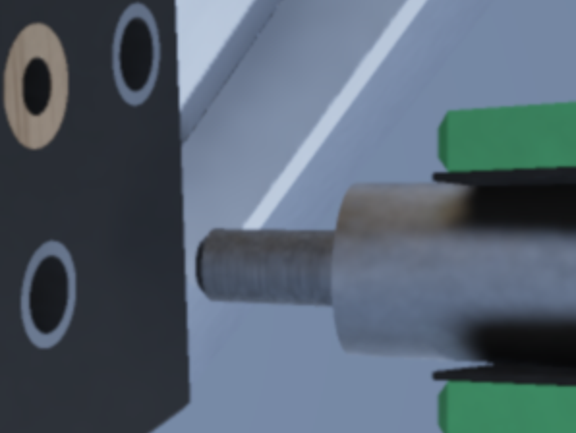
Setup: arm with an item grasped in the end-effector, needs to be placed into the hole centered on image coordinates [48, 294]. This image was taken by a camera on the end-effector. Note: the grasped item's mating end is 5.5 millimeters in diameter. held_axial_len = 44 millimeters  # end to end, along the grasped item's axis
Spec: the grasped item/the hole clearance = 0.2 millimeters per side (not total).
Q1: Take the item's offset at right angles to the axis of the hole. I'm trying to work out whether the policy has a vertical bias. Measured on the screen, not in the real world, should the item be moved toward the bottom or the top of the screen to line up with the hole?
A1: Bottom
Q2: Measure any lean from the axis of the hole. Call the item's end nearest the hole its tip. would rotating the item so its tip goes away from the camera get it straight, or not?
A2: yes
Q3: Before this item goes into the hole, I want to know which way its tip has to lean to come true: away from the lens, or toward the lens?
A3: Away from the lens
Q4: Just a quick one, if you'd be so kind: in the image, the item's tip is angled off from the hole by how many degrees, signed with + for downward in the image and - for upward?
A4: +3°
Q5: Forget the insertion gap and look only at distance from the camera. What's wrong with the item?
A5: Too far from the camera.
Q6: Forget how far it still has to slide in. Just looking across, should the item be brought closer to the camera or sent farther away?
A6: closer
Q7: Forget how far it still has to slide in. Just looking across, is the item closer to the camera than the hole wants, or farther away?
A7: farther away
